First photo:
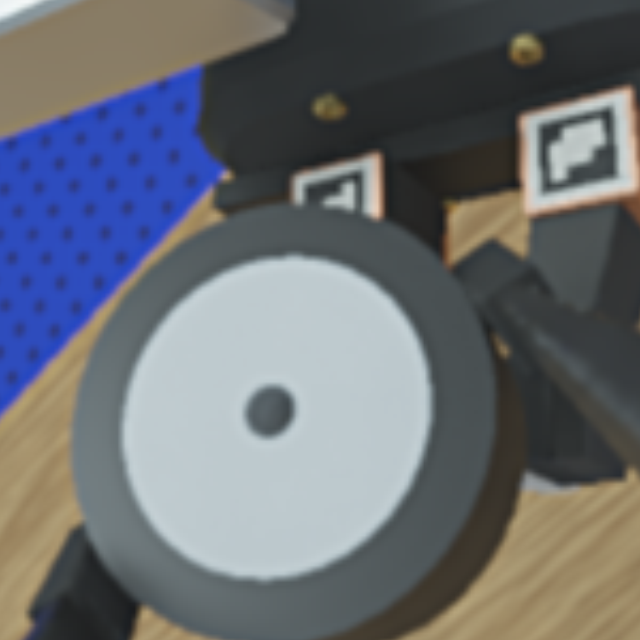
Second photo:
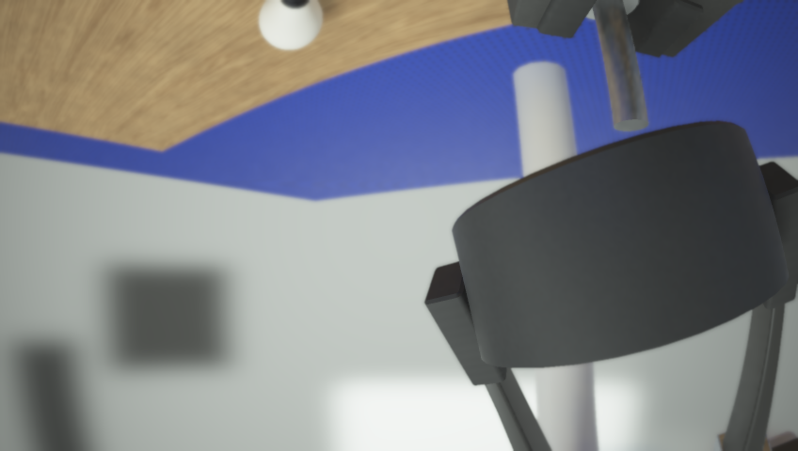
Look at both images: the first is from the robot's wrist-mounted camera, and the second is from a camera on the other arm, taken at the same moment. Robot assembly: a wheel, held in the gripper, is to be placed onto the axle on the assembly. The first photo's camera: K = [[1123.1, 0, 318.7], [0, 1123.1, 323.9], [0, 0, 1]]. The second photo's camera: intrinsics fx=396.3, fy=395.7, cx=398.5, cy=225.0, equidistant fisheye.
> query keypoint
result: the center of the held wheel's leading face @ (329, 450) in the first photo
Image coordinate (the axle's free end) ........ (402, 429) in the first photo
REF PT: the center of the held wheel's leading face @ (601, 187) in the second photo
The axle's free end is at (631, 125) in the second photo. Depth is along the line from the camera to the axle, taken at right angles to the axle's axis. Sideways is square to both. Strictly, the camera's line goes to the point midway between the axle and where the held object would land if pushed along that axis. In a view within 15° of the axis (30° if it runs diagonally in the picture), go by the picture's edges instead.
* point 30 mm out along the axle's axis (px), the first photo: (277, 409)
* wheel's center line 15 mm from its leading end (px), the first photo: (288, 423)
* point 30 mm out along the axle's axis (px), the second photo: (639, 312)
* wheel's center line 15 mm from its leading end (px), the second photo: (626, 278)
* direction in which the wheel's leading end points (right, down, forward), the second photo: [-0.21, -0.95, 0.21]
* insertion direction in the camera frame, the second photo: [0.01, -1.00, 0.09]
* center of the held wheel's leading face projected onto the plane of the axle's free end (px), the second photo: (595, 127)
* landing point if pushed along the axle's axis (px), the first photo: (368, 454)
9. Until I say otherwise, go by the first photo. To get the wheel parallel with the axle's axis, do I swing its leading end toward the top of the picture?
yes
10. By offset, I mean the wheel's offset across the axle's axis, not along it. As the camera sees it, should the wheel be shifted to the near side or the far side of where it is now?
the near side
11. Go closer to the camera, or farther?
Closer.
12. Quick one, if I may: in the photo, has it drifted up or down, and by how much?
Down, 4.0 mm
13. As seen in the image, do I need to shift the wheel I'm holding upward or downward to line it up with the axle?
upward
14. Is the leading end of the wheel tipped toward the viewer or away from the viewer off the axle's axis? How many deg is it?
11° away
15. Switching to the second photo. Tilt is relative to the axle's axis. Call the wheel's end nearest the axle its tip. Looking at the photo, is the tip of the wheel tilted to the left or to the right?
To the left.
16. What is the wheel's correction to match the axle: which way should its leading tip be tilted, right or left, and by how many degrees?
Right, 15 degrees
